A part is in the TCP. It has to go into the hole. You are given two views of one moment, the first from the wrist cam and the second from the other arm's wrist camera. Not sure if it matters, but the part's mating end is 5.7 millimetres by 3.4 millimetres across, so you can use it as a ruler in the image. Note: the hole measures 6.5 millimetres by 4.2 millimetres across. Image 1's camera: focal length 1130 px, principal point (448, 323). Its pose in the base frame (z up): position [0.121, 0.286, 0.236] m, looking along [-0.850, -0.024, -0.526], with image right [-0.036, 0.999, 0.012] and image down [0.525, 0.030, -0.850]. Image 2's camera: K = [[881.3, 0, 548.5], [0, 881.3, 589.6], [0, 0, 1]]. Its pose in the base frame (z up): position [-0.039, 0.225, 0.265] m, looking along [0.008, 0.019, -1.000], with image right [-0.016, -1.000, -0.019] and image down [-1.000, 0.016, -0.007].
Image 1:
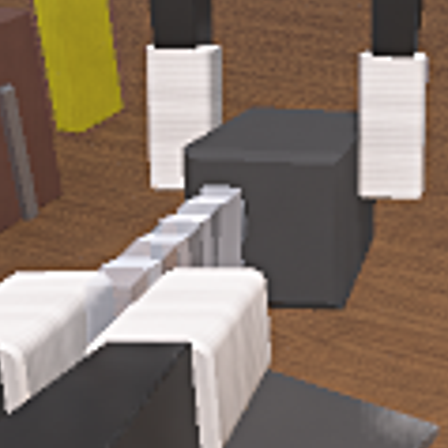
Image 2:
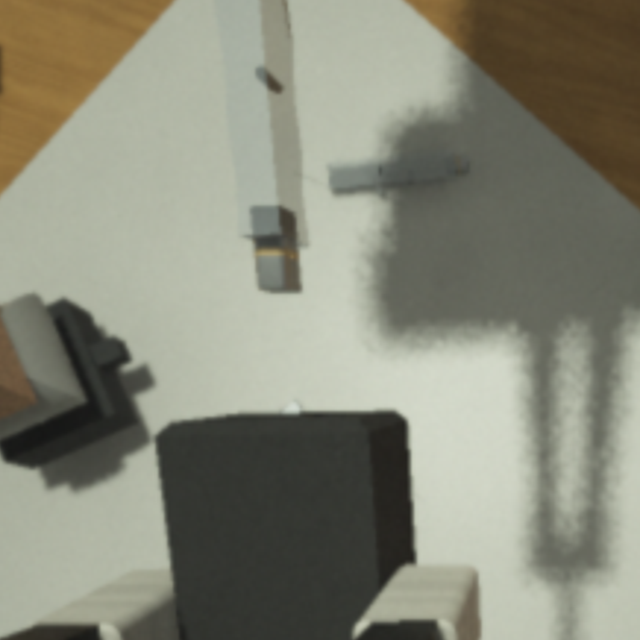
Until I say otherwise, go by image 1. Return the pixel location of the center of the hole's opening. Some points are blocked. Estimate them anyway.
(231, 218)

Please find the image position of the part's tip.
(232, 219)

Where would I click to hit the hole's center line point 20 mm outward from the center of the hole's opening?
(196, 252)

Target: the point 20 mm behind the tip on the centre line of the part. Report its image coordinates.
(194, 256)

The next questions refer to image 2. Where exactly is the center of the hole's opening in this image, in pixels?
(326, 415)

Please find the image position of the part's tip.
(280, 291)

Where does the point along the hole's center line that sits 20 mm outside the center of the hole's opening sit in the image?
(310, 225)

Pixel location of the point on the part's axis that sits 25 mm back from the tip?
(256, 25)

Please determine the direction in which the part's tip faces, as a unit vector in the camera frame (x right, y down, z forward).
[0.02, 0.97, 0.24]

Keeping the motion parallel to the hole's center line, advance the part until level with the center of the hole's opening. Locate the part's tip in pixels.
(291, 417)

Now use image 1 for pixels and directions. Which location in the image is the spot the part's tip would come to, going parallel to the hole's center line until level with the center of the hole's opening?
(252, 199)

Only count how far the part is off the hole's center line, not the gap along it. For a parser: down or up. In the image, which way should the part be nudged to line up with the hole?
down

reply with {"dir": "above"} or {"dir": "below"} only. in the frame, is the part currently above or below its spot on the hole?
{"dir": "above"}
